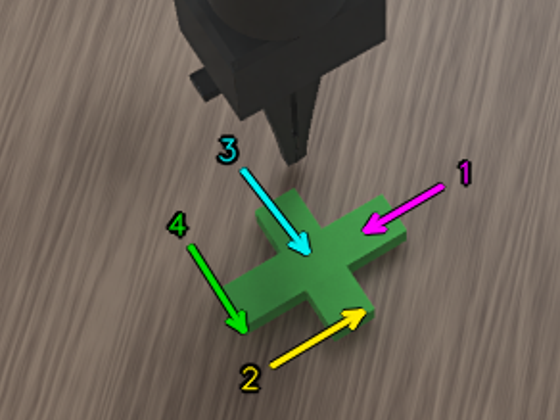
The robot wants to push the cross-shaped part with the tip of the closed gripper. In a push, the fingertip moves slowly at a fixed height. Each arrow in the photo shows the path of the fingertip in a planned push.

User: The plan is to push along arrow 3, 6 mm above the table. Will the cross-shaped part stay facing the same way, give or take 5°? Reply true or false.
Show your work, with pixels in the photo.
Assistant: The push goes from (243, 170) to (306, 251).
In the photo, it goes mostly down.
The center of mass is at (314, 264).
The push's line passes through the center of mass.
Pushing down, through the center of mass, slides it with almost no turn.
Answer: true
